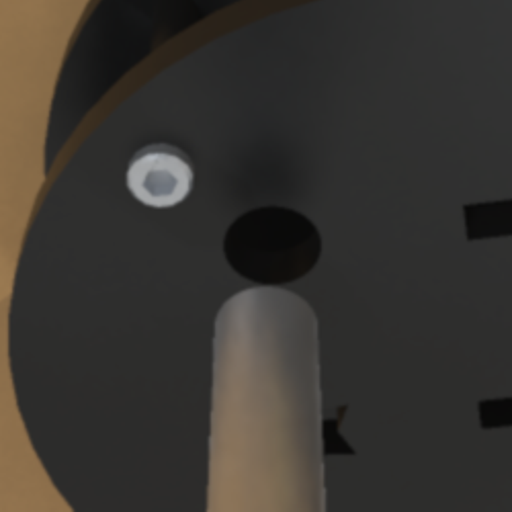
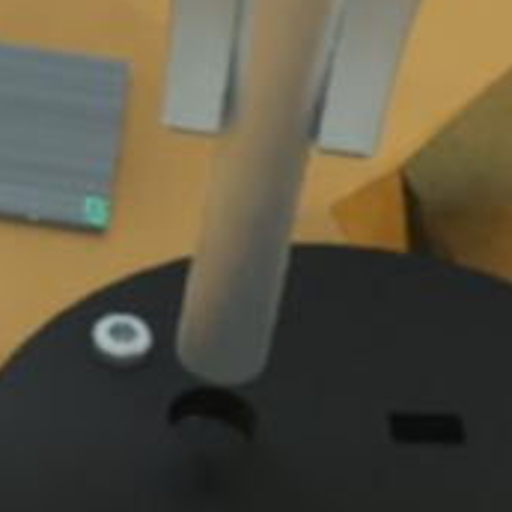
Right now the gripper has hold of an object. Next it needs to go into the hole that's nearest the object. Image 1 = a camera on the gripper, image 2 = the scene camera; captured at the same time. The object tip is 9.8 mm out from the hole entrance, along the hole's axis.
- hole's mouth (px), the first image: (272, 245)
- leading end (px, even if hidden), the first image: (266, 319)
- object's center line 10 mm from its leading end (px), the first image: (266, 402)
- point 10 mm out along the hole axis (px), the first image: (272, 319)
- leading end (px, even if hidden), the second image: (219, 357)
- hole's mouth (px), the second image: (212, 420)
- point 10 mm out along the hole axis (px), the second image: (226, 355)
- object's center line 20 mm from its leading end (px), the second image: (247, 220)
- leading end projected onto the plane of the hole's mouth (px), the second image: (207, 420)
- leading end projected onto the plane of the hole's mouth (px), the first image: (266, 247)

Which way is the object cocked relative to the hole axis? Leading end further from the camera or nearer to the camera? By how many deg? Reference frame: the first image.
0°

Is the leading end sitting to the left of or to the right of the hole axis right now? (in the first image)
left
